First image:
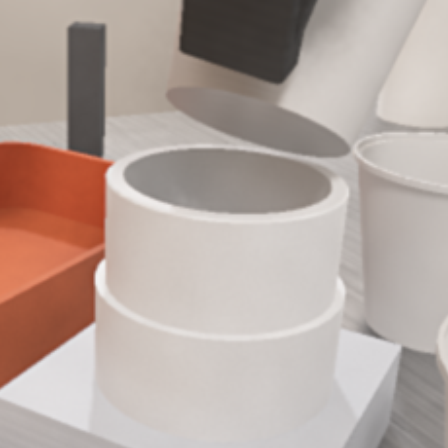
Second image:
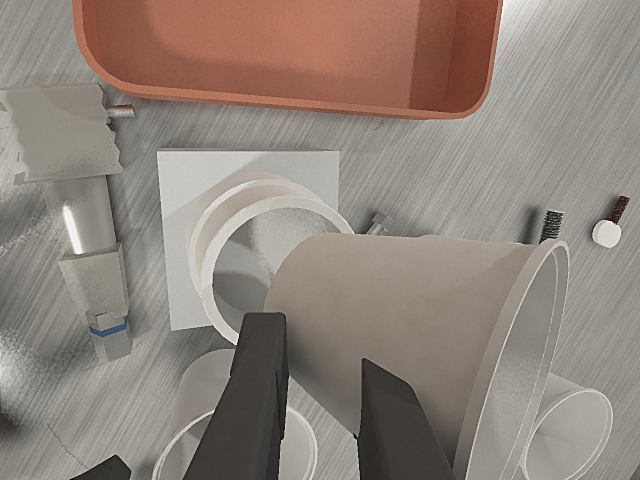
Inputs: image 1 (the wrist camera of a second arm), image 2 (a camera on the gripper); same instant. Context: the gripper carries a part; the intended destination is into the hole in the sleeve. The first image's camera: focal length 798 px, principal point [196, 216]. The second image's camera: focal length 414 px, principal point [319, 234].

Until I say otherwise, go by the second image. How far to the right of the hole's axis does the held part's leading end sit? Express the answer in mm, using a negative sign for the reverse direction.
5.3

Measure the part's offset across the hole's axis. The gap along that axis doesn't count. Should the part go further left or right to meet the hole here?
left

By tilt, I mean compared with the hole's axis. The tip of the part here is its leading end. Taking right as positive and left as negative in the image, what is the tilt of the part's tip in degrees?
-30°

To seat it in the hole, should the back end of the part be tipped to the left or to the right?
left

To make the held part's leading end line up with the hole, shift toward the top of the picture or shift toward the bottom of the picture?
Up

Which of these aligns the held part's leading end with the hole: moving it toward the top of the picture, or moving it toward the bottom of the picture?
Up

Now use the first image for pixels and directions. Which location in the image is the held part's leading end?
[257, 124]

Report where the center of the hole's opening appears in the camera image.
[227, 177]

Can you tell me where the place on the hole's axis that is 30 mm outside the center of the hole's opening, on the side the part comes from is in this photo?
[237, 31]

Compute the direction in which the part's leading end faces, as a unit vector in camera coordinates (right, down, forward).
[-0.31, 0.95, -0.09]

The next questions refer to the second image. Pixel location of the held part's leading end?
[315, 301]

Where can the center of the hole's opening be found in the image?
[286, 278]

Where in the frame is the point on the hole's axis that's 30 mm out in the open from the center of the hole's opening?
[320, 322]

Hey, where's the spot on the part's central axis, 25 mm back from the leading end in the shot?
[391, 333]

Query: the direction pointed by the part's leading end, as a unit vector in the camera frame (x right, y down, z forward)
[-0.76, -0.21, 0.62]

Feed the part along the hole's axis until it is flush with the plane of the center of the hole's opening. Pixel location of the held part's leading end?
[303, 287]

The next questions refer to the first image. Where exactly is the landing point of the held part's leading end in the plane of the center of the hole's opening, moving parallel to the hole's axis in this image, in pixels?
[252, 173]
